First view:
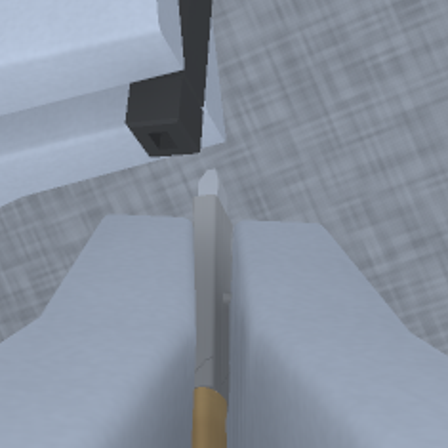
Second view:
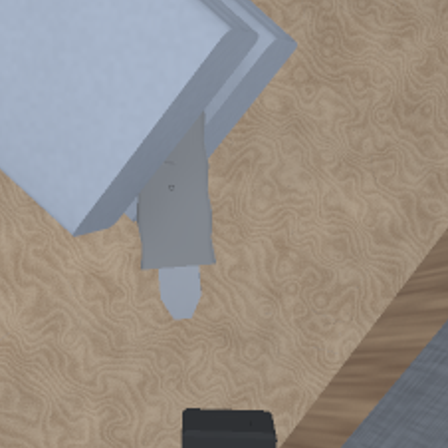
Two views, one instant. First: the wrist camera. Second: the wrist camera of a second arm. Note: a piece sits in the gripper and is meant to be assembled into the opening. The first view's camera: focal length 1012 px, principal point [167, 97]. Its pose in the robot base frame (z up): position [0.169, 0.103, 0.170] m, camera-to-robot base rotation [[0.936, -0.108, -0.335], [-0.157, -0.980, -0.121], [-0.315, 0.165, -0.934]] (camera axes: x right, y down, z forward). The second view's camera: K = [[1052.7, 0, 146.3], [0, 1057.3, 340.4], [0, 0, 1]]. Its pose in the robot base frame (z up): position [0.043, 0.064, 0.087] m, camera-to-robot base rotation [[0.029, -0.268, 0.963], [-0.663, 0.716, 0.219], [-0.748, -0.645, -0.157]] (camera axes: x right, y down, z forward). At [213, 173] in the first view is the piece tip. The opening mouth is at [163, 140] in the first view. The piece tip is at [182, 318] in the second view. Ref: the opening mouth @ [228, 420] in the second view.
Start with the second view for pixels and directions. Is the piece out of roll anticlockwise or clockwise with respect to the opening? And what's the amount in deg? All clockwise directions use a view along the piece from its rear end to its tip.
0°
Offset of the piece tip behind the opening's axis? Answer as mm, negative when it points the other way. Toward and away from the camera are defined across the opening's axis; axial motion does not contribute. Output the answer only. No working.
7.7
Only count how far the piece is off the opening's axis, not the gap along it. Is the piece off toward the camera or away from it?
away
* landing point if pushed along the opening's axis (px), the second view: [181, 390]
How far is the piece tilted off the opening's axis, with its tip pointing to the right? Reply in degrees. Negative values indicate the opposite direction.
6
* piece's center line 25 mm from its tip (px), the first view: [209, 404]
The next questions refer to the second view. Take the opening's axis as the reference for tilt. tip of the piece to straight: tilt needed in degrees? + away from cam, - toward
+5°
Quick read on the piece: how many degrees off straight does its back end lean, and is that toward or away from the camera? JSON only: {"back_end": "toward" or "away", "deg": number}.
{"back_end": "away", "deg": 5}
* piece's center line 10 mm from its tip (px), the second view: [174, 209]
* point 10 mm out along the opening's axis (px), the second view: [232, 307]
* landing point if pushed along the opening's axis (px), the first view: [217, 116]
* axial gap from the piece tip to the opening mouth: 7.0 mm
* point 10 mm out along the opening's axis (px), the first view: [154, 220]
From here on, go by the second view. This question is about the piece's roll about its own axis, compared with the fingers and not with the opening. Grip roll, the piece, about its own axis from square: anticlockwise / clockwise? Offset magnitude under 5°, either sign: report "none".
anticlockwise
